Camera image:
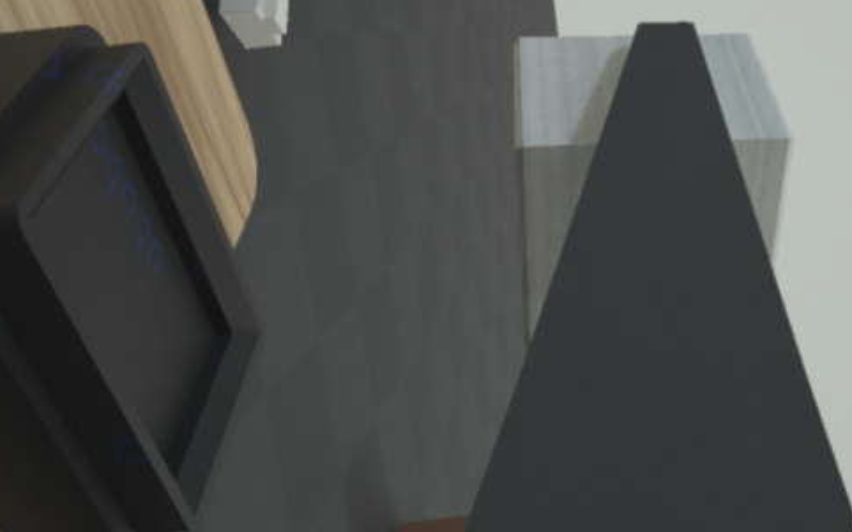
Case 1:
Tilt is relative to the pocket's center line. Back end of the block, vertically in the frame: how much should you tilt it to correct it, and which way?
4°, up
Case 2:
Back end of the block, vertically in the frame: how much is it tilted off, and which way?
4°, down
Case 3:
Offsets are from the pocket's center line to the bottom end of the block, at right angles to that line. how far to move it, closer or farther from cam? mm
closer, 9.5 mm
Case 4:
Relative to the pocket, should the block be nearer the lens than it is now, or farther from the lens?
Nearer
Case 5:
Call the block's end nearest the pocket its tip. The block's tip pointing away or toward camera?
toward
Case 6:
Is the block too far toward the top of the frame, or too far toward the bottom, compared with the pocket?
Too far toward the top
